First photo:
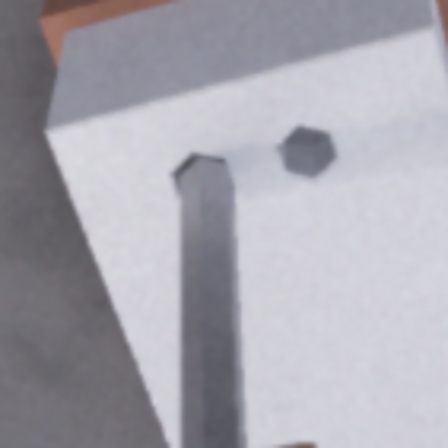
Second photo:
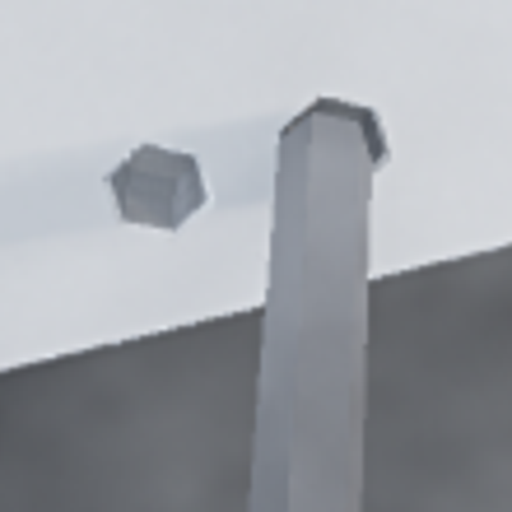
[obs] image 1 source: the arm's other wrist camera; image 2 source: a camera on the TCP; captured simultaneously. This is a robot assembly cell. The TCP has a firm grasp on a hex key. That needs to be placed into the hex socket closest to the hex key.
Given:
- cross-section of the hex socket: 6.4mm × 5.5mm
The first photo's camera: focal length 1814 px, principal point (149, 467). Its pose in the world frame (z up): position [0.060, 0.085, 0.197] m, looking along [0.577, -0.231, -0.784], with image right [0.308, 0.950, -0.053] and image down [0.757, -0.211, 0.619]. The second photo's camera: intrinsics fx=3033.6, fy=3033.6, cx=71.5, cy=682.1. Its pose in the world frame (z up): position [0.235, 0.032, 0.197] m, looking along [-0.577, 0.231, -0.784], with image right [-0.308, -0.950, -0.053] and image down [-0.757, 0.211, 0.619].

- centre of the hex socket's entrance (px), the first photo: (201, 180)
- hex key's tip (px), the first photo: (207, 180)
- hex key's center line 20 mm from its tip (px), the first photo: (209, 281)
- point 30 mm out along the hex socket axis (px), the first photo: (191, 344)
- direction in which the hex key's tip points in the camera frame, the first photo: [0.01, -0.60, 0.80]
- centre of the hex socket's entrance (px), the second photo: (335, 145)
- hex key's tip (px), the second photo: (325, 150)
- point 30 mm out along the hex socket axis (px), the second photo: (343, 416)
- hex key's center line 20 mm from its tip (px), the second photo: (315, 328)
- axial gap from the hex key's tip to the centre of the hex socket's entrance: 0 mm
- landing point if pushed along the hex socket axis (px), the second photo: (325, 148)
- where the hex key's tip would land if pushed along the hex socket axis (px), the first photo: (207, 179)
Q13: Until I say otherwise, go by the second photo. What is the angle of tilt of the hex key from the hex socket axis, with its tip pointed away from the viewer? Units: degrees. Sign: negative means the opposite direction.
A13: -1
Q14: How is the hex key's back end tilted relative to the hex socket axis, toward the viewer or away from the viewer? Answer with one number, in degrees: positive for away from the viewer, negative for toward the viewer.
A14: 1
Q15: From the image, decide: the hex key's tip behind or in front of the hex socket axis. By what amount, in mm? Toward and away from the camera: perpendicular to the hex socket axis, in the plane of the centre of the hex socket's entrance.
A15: 0 mm
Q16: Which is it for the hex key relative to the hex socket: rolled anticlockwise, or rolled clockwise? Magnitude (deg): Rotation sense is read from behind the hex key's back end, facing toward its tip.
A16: 0°
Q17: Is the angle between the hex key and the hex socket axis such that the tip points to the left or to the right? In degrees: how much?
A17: 2° right
